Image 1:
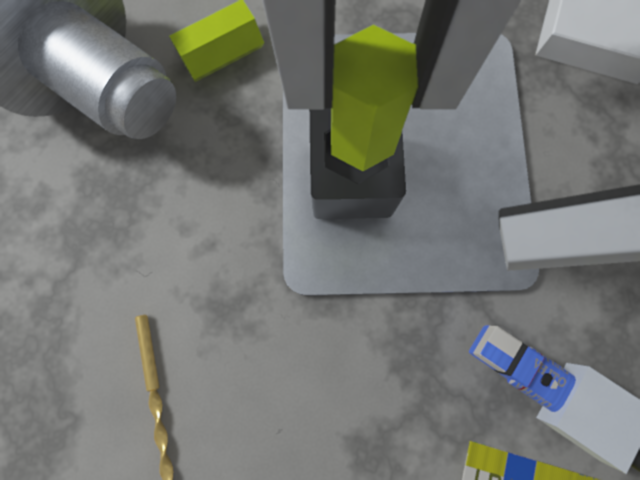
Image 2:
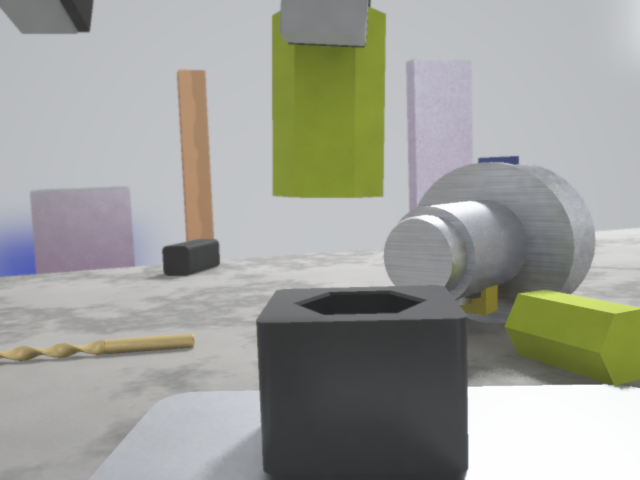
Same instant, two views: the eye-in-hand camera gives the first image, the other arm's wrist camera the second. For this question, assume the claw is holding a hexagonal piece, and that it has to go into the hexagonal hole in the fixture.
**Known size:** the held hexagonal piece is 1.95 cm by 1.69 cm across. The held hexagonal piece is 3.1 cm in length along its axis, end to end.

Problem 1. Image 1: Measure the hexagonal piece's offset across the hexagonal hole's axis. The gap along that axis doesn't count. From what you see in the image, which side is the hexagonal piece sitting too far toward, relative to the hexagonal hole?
The right

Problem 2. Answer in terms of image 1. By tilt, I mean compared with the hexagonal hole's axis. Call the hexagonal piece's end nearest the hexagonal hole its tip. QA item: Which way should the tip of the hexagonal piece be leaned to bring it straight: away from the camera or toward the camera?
The tip should be leaned 2° away from the camera.

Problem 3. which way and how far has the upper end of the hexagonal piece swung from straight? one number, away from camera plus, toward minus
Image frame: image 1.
+2°

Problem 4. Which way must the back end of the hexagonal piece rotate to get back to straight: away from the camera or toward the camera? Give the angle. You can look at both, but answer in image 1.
Toward the camera, 2°

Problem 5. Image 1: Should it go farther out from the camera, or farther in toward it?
Farther out from the camera, 5 mm.
